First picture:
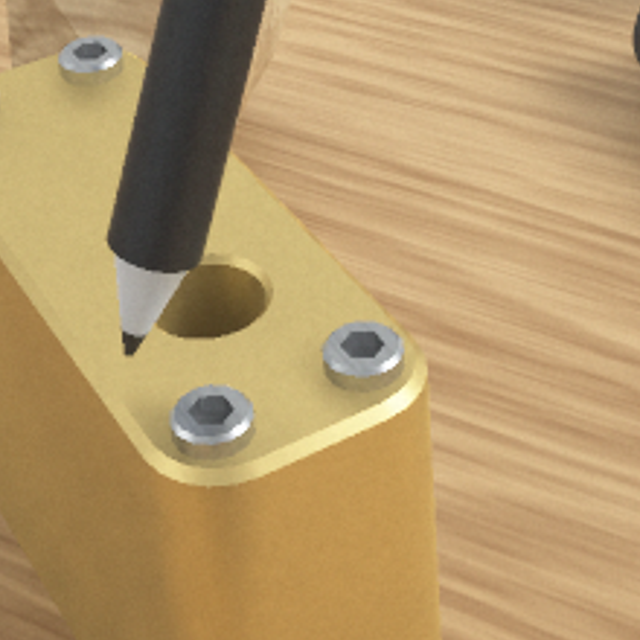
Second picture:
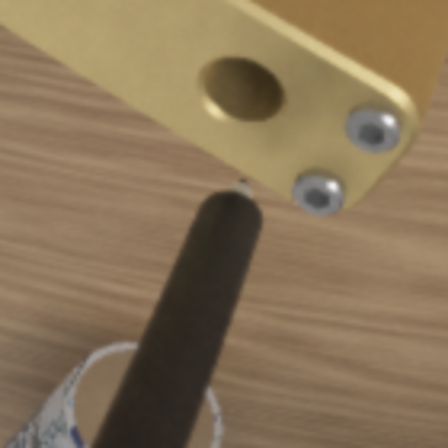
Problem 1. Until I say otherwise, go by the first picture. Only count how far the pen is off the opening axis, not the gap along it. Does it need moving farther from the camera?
Yes.
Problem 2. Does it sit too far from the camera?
No.
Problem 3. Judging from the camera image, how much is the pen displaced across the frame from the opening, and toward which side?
7 mm toward the left
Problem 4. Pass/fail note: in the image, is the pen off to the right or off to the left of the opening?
Off to the left
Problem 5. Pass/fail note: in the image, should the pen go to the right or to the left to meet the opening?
To the right
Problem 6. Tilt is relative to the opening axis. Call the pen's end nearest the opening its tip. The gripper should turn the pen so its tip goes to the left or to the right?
So the tip goes to the right.
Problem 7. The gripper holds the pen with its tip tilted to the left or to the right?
The tip is tilted to the left.
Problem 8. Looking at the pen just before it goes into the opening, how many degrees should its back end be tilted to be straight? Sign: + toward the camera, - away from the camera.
+7°
